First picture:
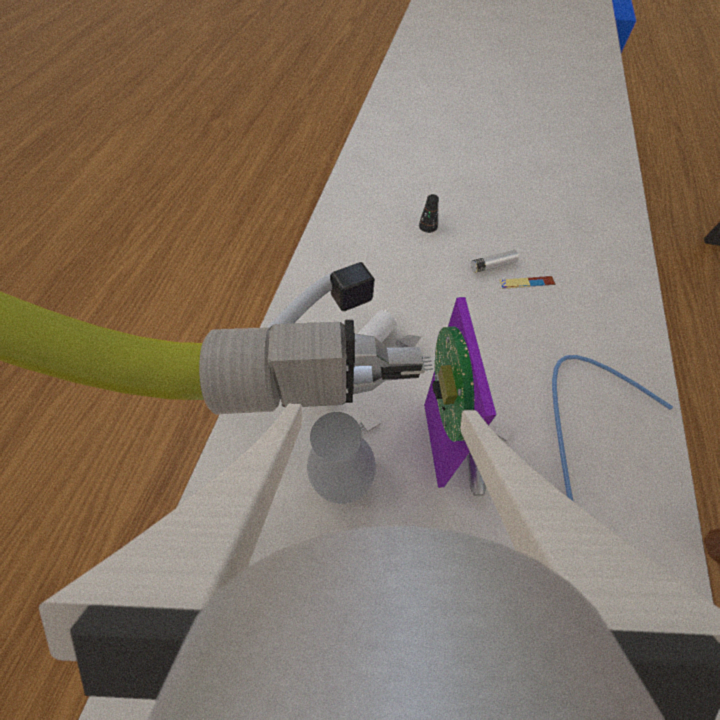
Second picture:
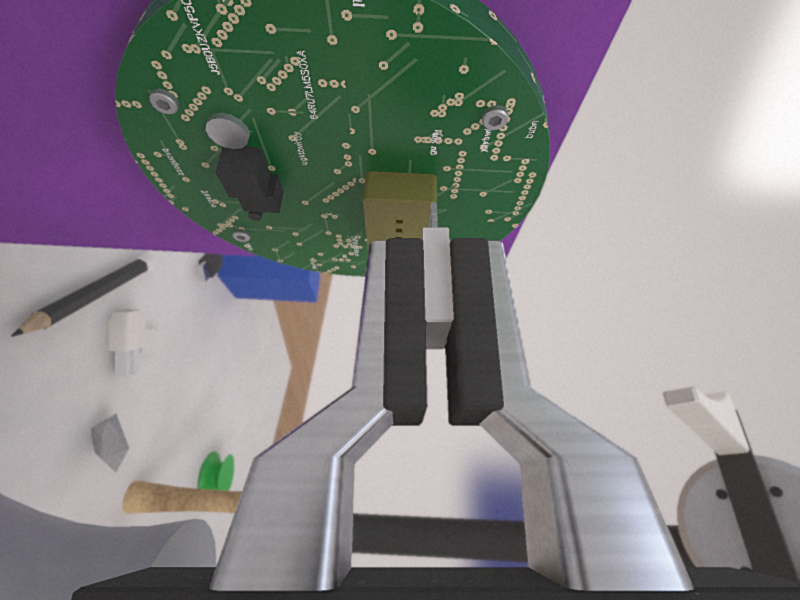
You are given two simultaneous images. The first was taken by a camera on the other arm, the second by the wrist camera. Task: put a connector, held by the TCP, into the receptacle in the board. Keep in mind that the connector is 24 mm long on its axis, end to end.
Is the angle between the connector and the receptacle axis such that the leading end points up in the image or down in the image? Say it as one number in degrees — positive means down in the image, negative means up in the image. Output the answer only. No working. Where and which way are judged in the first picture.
1.3
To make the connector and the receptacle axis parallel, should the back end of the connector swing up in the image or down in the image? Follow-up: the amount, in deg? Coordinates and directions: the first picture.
down, 1.3°
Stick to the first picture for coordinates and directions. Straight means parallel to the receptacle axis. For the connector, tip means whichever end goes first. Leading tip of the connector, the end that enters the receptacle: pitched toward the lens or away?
Away
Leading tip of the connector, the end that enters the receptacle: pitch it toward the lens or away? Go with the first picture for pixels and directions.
Toward the lens
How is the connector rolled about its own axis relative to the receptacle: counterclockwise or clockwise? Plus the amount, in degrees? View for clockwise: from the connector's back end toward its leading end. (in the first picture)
counterclockwise, 1.0°
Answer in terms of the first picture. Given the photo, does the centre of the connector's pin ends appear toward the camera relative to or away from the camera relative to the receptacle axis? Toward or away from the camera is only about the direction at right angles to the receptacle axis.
away
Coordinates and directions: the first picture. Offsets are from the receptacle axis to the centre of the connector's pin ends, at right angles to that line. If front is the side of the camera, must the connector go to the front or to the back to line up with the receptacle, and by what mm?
To the front, 1.6 mm.
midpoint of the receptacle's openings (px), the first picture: (442, 385)
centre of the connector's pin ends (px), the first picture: (431, 363)
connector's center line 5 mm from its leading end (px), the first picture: (425, 363)
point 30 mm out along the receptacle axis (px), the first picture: (402, 387)
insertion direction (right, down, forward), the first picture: [1.00, -0.07, 0.02]
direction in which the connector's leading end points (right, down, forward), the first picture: [1.00, -0.04, 0.06]
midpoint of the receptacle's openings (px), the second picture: (398, 235)
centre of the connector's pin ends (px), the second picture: (431, 220)
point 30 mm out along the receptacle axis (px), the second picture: (391, 357)
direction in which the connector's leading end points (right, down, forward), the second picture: [0.00, -0.91, 0.41]
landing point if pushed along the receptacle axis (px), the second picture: (432, 193)
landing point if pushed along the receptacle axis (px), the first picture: (440, 362)
